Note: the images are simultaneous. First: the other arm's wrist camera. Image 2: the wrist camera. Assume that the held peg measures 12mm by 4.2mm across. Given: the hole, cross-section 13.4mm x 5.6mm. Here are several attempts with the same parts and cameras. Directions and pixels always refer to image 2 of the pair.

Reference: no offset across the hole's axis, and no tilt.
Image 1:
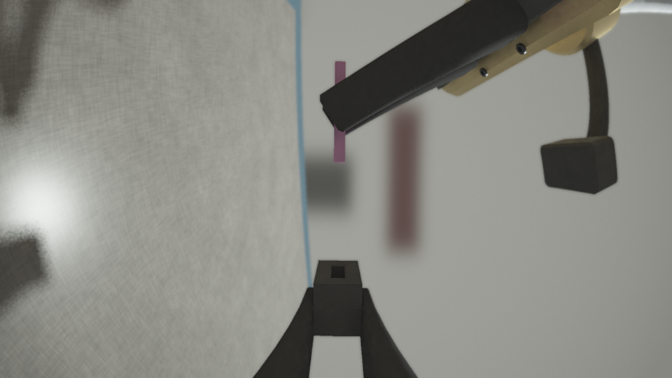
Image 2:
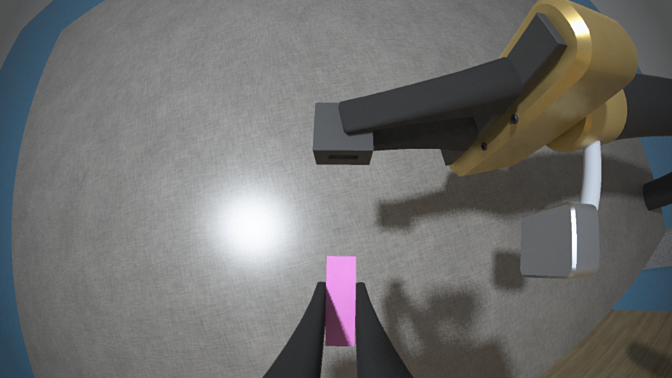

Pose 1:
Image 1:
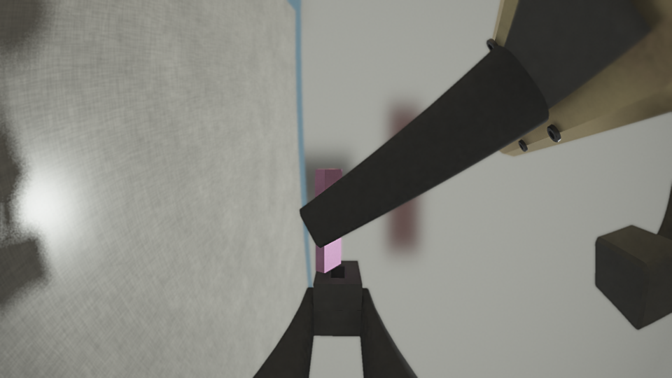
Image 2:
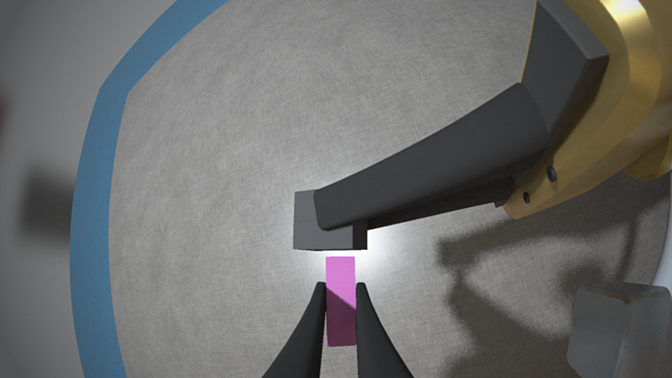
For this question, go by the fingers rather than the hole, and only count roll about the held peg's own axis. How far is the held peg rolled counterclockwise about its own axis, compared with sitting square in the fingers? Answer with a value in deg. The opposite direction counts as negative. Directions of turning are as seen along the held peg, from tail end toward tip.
-7.6
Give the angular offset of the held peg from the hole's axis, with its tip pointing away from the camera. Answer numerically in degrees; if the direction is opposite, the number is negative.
0.5
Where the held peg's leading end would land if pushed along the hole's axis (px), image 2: (340, 250)

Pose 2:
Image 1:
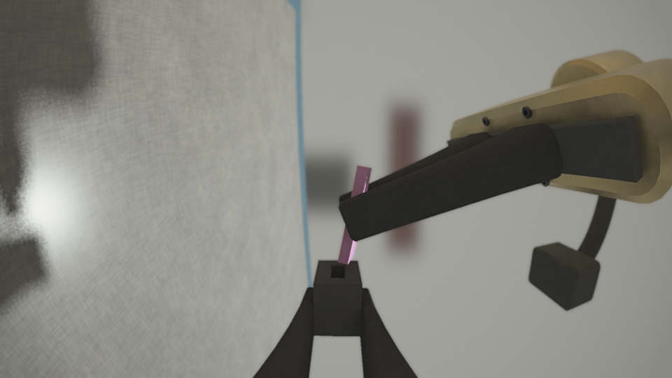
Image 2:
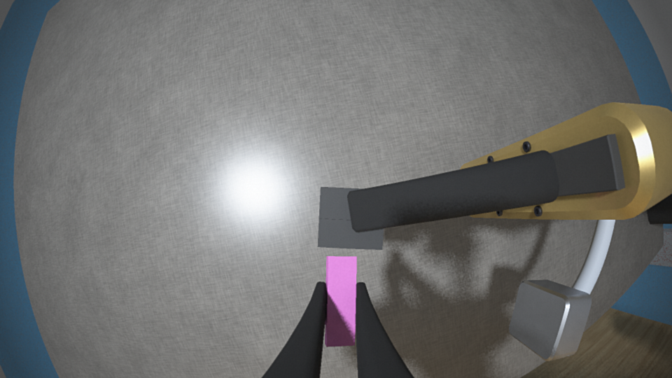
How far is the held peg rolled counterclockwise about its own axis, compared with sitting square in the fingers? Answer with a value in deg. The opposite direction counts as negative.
-13.8
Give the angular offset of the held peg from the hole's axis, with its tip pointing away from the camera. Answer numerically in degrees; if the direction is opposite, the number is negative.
10.3
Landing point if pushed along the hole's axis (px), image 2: (342, 246)

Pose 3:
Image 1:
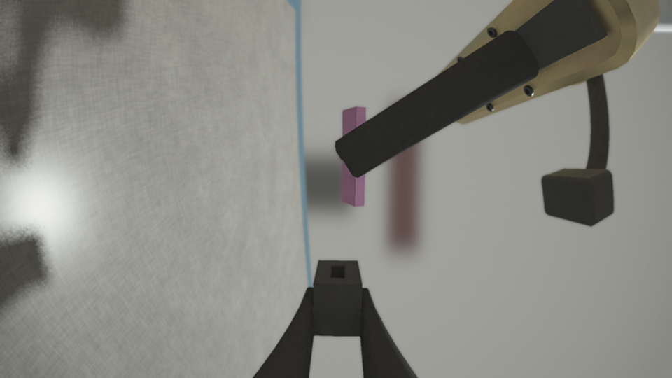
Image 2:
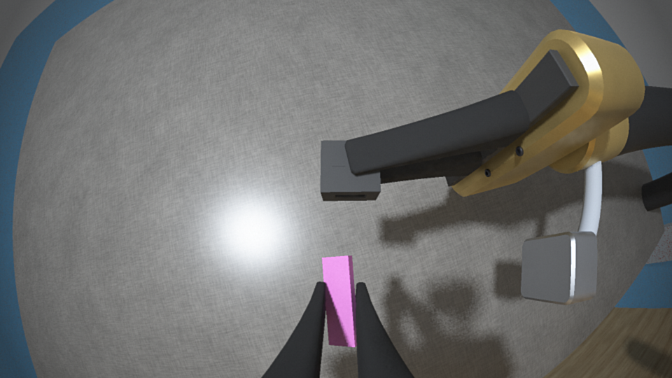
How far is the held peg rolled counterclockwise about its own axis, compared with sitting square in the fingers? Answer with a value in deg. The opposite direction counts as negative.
25.8
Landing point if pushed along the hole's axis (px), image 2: (336, 193)

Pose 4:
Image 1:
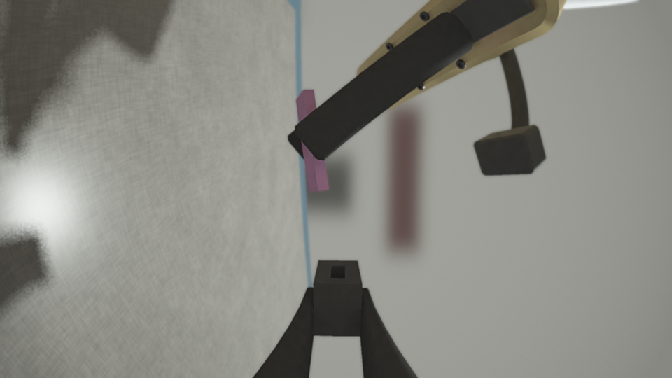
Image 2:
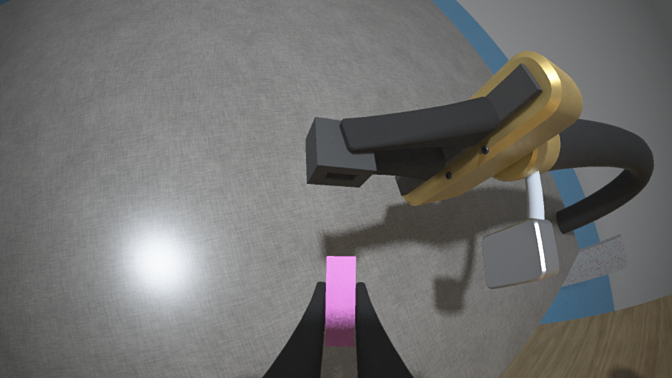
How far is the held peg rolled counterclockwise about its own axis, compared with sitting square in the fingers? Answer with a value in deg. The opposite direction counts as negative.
2.9
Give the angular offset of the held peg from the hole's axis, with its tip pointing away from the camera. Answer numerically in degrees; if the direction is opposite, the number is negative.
-7.9
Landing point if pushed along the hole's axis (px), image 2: (335, 184)
